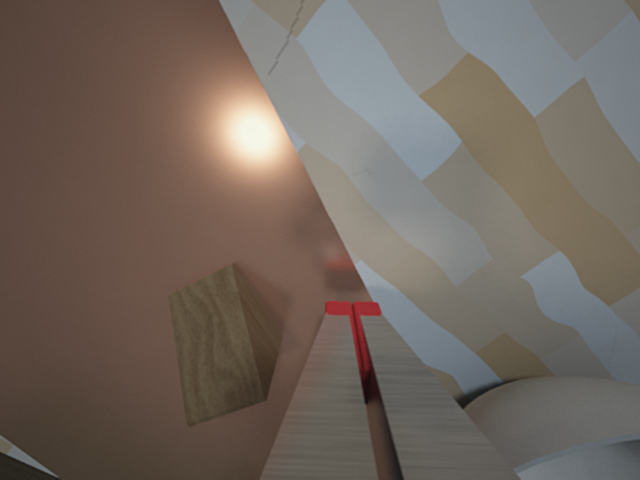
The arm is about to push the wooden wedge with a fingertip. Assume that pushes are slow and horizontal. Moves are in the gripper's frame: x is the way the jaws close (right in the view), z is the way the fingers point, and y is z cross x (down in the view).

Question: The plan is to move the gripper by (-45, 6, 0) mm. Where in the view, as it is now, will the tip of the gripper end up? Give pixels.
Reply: (243, 325)

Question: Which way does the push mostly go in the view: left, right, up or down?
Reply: left

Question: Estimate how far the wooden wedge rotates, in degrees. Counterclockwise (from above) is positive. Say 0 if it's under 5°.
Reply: 16

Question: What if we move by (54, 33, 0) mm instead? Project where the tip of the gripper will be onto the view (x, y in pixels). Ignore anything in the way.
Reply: (468, 378)

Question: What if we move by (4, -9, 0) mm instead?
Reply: (362, 295)
